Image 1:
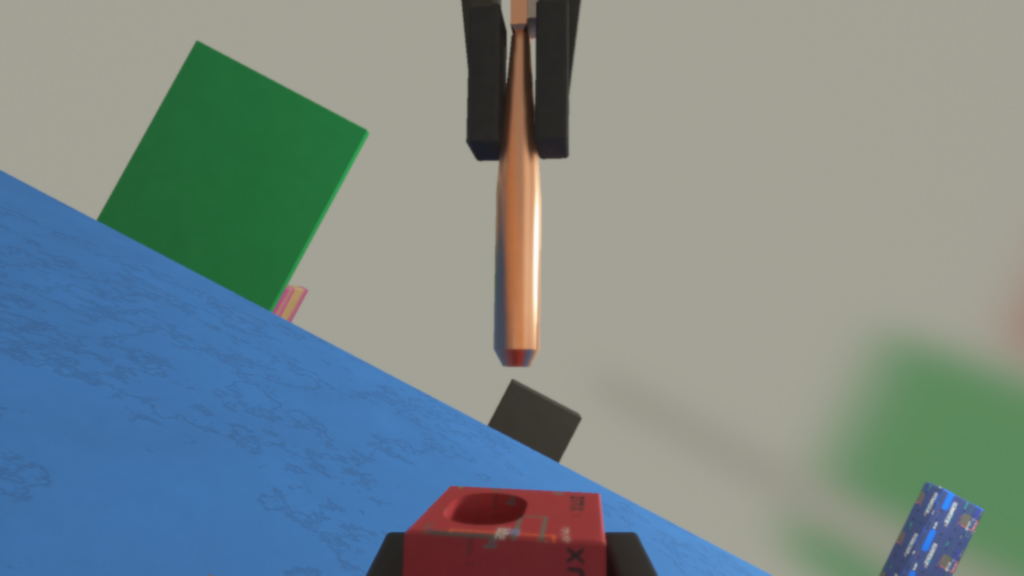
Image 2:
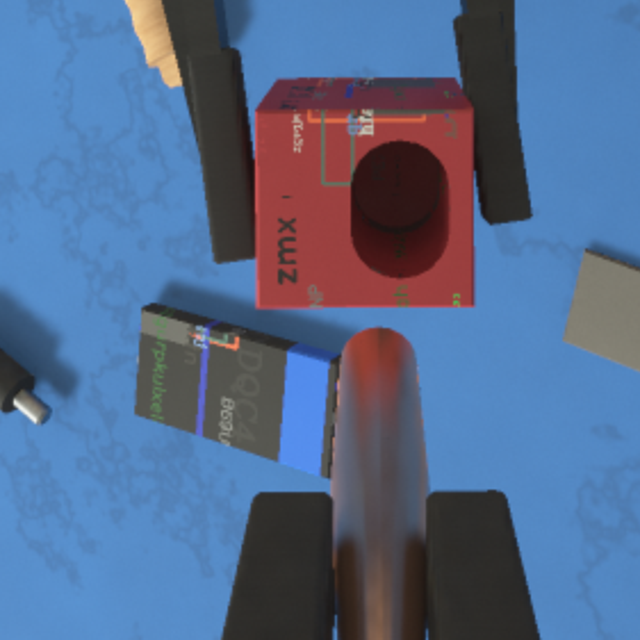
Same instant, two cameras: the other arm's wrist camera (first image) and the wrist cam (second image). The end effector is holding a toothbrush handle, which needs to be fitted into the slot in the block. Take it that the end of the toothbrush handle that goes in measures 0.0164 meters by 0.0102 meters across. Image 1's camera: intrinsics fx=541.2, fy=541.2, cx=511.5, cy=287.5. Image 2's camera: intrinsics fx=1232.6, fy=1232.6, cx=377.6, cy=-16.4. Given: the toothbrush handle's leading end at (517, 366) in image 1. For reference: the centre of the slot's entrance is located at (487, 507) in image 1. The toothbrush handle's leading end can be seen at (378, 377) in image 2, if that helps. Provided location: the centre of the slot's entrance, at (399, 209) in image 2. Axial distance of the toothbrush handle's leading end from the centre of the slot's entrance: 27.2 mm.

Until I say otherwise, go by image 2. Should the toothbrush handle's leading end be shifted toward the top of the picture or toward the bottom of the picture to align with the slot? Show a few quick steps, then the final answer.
Leading end at (378, 377), slot at (399, 209)
Gap along the axis ≈ 27.2 mm
Pushed straight in, it lands at (378, 316)
Its miss has a component of 106.8 px toward the bottom of the picture
Scale that way ≈ 6.34 px/mm
Offset = 106.8 / 6.34 = 16.8 mm
Final answer: Up
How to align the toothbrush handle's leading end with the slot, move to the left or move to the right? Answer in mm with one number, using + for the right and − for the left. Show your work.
Leading end at (378, 377), slot at (399, 209)
Gap along the axis ≈ 27.2 mm
Pushed straight in, it lands at (378, 316)
Its miss has a component of 21.7 px to the left
Scale that way ≈ 6.39 px/mm
Offset = 21.7 / 6.39 = 3.4 mm
Final answer: 3.4
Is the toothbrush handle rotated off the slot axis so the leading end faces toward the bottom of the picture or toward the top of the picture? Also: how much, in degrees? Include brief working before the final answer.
Leading end at (378, 377)
50 mm back along its center line: (380, 568)
If it were straight, that would be at (379, 565)
The difference has a component of 3.0 px toward the bottom of the picture
At about 10.45 px/mm, that's 3.0 / 10.45 = 0.3 mm
Its tail end leans asin(0.3 / 50) = 0° that way
Final answer: 0 degrees
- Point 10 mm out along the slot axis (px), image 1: (488, 455)
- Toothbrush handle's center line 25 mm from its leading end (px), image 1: (518, 260)
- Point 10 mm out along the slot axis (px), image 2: (401, 224)
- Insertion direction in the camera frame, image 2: [0.00, -0.03, 1.00]
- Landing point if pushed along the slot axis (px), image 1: (515, 486)
